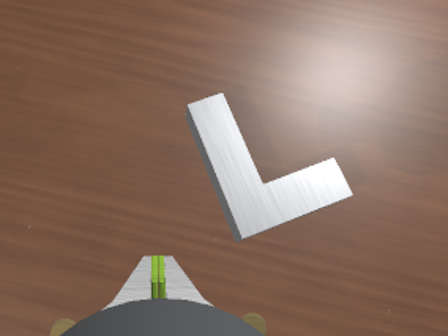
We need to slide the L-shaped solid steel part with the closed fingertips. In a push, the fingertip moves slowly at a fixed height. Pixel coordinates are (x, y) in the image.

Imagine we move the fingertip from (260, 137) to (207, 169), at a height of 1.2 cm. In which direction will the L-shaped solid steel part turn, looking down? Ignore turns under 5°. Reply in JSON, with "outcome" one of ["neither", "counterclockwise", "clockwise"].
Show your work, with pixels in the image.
In the image, it goes mostly left.
The center of mass is at (254, 175).
The push's line passes above the center of mass.
Pushing left, above the center of mass, turns it counterclockwise.
Answer: {"outcome": "counterclockwise"}
